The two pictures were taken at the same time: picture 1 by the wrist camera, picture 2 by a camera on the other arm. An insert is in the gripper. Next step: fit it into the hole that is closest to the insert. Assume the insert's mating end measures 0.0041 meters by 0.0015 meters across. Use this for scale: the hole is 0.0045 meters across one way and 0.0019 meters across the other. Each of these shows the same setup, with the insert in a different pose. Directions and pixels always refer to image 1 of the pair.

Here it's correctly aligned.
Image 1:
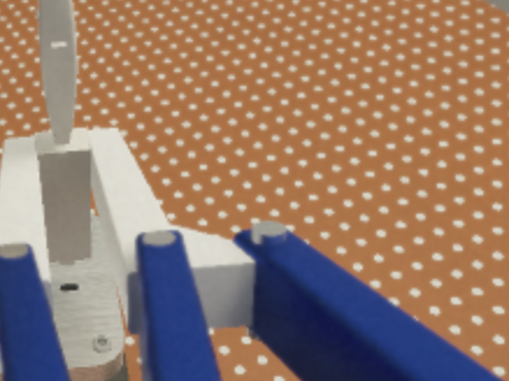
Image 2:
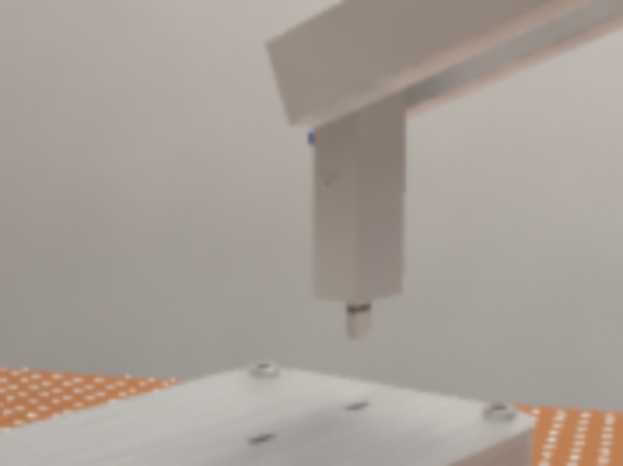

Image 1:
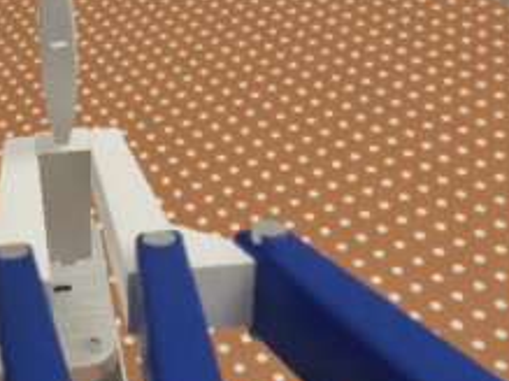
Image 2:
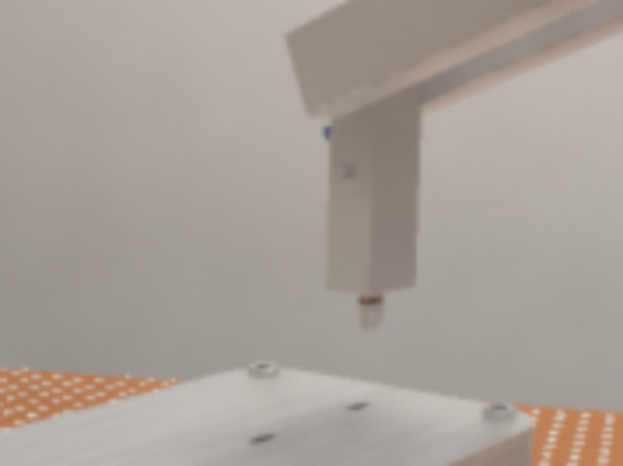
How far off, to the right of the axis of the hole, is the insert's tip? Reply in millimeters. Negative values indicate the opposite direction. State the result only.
1.9
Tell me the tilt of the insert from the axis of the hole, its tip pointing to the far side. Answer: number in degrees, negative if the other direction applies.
0.1
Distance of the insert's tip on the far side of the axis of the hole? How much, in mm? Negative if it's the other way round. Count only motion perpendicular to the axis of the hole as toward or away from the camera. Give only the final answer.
-0.5
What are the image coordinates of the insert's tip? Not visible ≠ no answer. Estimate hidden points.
[68, 264]
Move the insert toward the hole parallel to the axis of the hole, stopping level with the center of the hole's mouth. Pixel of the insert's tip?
[70, 289]

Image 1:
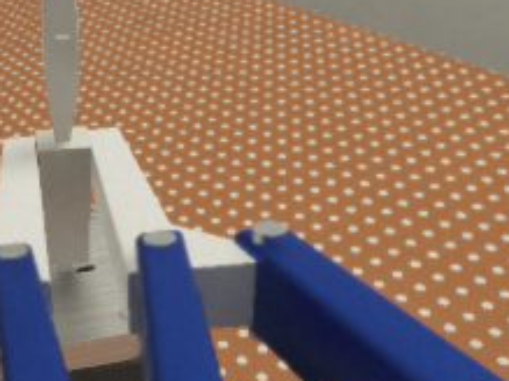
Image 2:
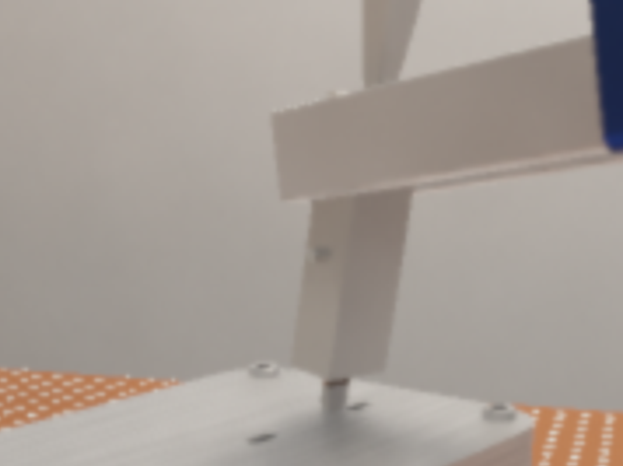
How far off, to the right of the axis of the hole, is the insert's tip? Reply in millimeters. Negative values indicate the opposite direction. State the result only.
-4.6
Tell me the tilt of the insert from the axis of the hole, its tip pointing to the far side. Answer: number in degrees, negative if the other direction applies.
7.6
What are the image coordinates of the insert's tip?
[65, 269]
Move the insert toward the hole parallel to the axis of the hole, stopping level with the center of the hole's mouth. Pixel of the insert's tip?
[65, 270]

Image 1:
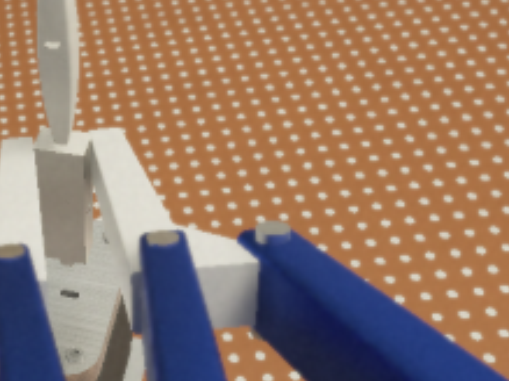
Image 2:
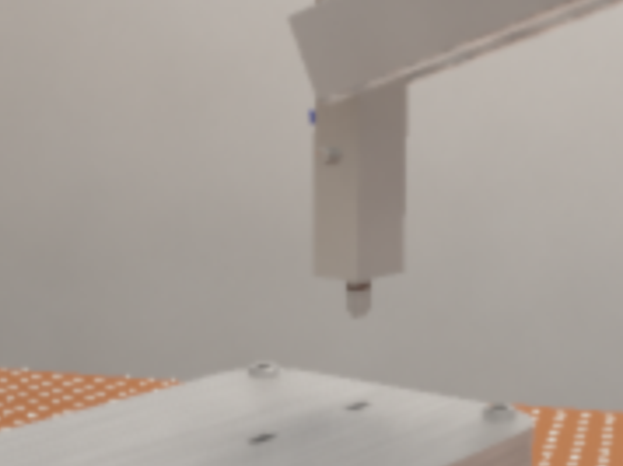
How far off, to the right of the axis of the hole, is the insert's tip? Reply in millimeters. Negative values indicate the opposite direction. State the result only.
0.0
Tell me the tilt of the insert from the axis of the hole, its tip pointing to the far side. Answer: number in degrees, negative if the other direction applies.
0.0
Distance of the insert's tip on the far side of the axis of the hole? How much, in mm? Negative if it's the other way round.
-0.1
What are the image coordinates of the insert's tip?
[67, 264]
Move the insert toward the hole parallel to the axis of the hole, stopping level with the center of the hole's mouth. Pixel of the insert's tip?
[69, 293]

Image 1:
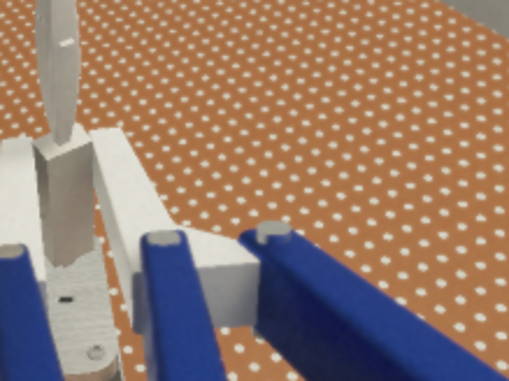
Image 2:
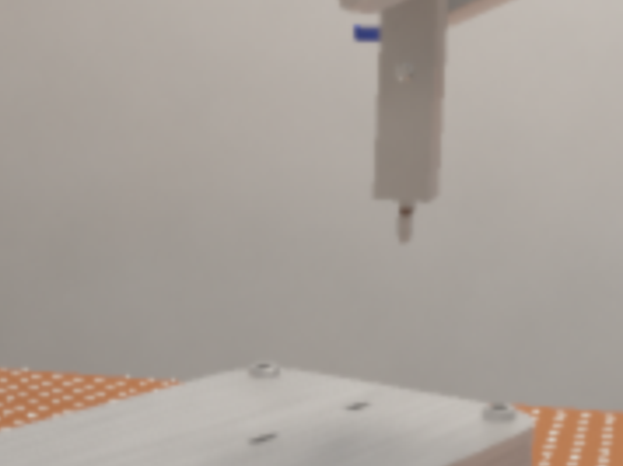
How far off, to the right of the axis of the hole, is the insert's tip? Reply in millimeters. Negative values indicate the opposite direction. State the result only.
1.2
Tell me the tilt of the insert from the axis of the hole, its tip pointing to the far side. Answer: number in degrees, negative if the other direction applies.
0.9
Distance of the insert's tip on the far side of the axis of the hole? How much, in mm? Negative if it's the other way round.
-6.3
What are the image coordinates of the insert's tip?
[67, 264]
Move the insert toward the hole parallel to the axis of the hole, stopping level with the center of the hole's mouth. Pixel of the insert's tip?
[72, 318]

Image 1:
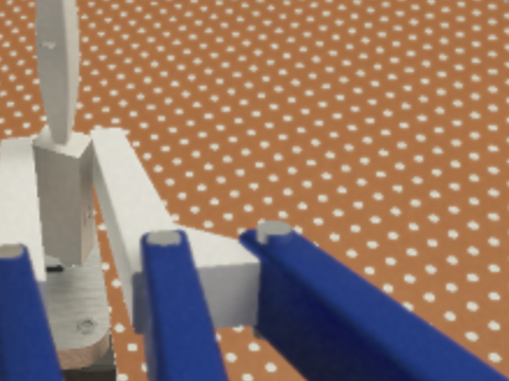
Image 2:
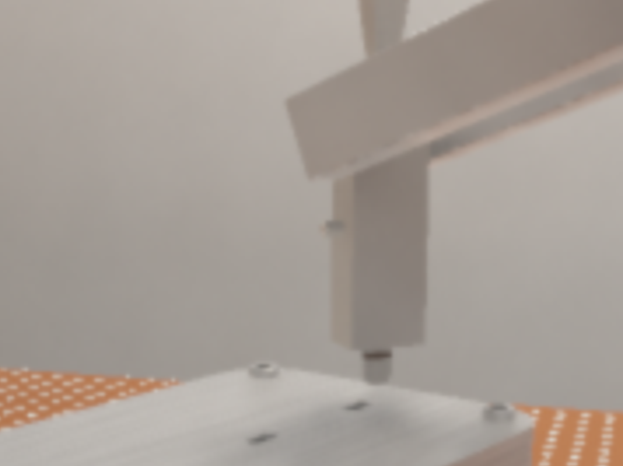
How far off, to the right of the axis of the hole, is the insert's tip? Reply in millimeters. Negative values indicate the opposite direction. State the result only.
3.3
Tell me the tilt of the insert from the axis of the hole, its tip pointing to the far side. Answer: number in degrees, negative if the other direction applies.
0.0
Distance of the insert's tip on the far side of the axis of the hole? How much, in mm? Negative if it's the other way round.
-0.7
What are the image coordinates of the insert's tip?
[67, 264]
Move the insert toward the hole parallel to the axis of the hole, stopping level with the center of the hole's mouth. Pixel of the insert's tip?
[68, 270]
